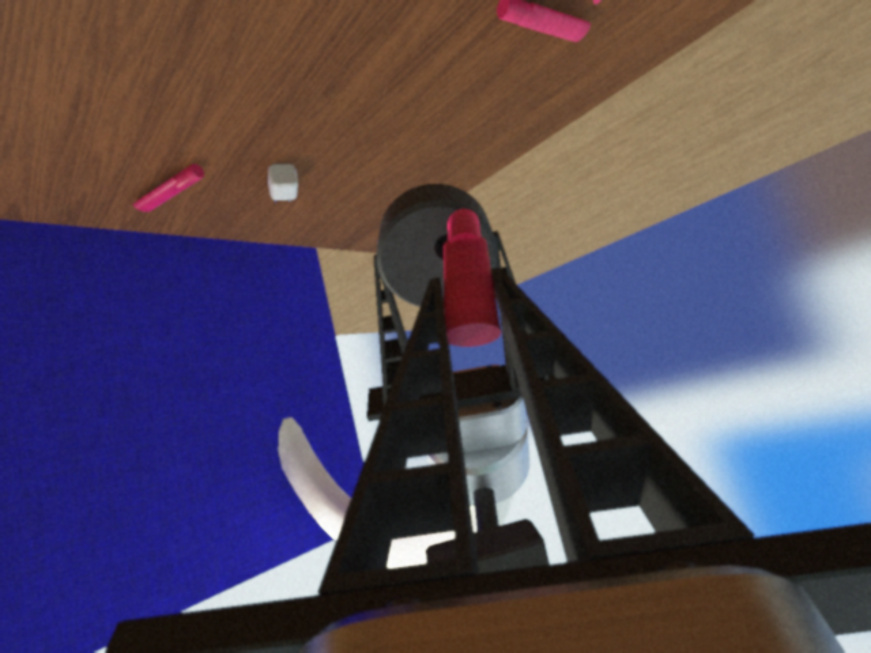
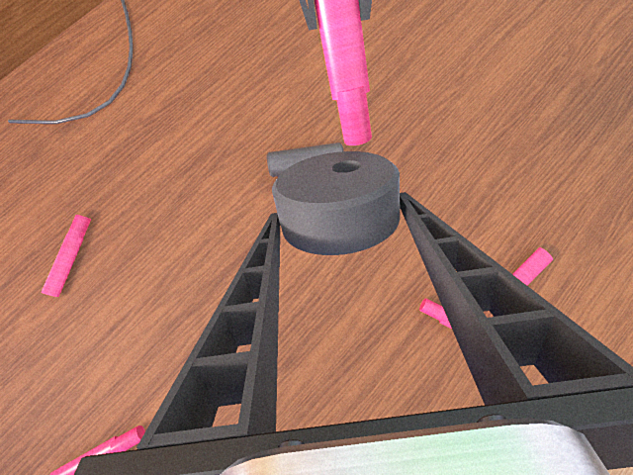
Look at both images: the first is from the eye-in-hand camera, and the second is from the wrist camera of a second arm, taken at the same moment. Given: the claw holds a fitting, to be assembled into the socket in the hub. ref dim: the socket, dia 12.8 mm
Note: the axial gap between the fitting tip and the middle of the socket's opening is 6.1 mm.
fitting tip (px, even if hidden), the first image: [463, 223]
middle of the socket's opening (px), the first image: [448, 247]
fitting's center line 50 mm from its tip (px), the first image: [468, 288]
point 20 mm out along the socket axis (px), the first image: [452, 270]
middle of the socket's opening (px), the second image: [346, 166]
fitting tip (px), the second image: [358, 140]
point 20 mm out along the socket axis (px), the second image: [341, 119]
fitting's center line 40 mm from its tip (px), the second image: [342, 39]
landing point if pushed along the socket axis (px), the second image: [359, 153]
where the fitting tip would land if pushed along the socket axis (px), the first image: [461, 217]

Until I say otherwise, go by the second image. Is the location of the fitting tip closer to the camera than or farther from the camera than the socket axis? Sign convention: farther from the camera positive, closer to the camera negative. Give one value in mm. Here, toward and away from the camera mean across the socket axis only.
13

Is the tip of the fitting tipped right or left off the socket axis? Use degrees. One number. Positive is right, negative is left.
4.0

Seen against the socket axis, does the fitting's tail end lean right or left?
left

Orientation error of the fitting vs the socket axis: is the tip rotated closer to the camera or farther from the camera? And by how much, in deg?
closer, 0.1 deg
